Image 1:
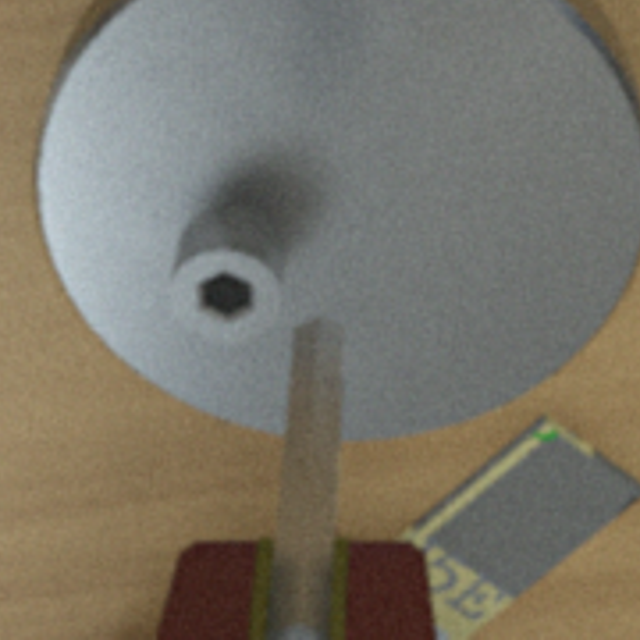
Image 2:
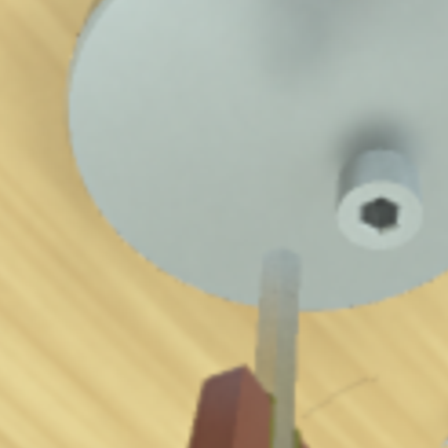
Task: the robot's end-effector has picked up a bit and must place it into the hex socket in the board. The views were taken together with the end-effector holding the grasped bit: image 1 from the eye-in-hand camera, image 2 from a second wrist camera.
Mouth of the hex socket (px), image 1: (225, 297)
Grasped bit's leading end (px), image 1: (319, 336)
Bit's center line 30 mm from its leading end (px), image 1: (301, 608)
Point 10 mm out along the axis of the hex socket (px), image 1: (215, 366)
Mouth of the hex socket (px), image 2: (380, 216)
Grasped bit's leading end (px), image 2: (281, 261)
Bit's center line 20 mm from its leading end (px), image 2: (274, 377)
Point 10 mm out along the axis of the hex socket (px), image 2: (382, 264)
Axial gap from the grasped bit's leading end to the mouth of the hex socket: 16 mm
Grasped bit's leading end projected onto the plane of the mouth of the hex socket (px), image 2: (286, 182)
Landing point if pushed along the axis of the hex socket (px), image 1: (327, 226)
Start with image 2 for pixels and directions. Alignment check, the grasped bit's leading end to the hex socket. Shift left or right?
Right
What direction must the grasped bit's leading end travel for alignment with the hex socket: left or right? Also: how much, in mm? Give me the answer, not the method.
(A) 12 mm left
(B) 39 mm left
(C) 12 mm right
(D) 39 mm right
C
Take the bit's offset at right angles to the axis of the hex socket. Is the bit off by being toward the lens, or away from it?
Toward the lens, 5 mm.
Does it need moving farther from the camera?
Yes.
